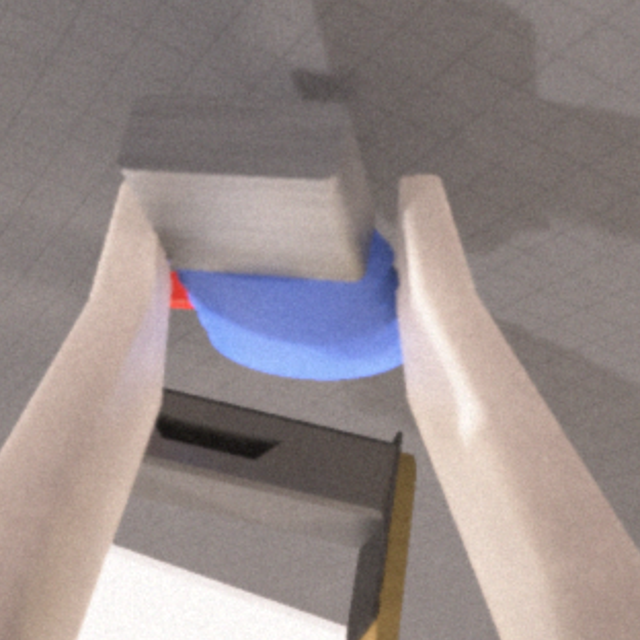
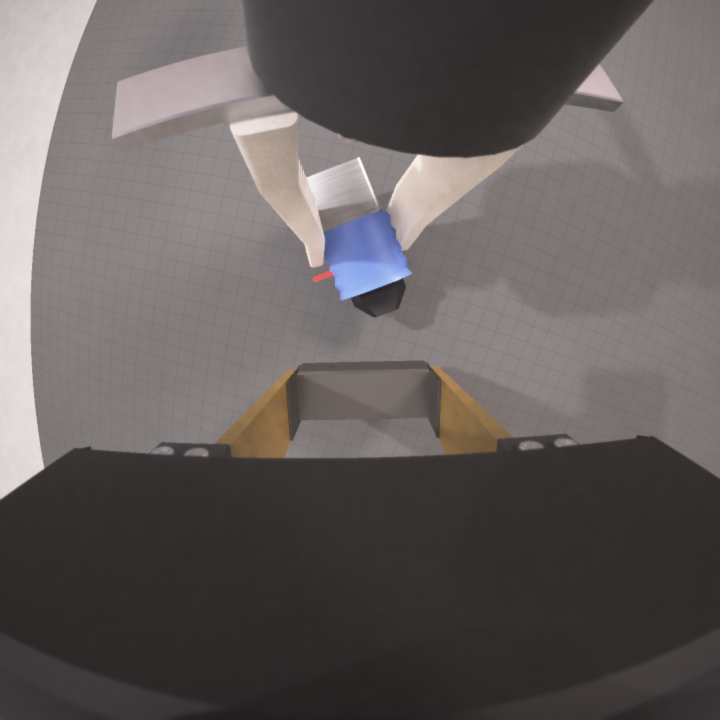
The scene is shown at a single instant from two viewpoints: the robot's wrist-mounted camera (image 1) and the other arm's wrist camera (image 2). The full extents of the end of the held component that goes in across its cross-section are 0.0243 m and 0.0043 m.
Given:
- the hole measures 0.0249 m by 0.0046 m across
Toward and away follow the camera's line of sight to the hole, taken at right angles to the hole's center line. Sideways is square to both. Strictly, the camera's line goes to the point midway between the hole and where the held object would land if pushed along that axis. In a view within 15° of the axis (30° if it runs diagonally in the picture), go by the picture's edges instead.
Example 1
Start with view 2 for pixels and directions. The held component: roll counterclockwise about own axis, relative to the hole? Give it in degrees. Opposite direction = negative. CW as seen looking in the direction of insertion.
0.4
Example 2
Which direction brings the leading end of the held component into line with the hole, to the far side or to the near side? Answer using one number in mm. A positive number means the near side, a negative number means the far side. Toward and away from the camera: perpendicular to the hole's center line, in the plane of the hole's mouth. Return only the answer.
8
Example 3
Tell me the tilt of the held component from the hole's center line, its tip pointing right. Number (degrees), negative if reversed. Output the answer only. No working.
19.7
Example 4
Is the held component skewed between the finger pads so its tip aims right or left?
right
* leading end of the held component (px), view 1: (322, 371)
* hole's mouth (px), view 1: (211, 436)
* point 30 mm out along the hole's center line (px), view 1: (230, 374)
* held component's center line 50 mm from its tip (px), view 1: (259, 208)
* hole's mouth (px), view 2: (353, 366)
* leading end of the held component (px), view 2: (386, 313)
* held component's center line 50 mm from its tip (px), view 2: (344, 205)
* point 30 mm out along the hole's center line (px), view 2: (351, 296)
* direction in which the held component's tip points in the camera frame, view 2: [0.36, 0.89, 0.29]
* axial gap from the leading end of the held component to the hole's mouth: 21 mm
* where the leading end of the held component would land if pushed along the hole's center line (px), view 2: (386, 360)
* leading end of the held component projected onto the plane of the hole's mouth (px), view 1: (302, 414)
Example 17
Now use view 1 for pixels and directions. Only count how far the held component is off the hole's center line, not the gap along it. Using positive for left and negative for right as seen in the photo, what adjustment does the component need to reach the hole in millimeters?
+13 mm
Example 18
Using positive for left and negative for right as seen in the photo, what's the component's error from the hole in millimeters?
-13 mm
